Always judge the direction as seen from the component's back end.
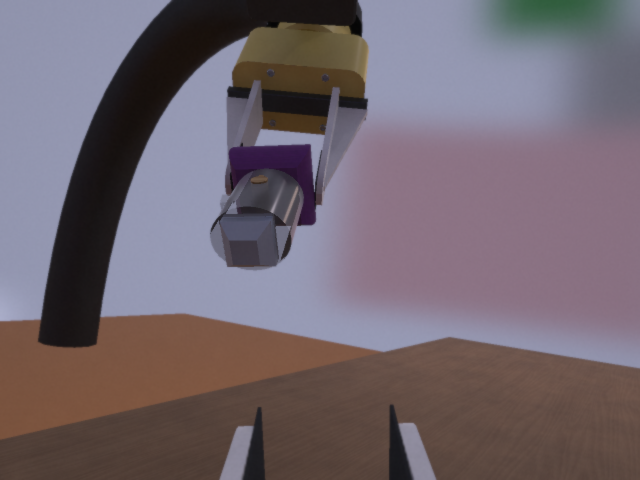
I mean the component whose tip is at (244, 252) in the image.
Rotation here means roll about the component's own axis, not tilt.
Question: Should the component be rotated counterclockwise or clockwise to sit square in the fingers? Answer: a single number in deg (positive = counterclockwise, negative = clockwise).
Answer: 8
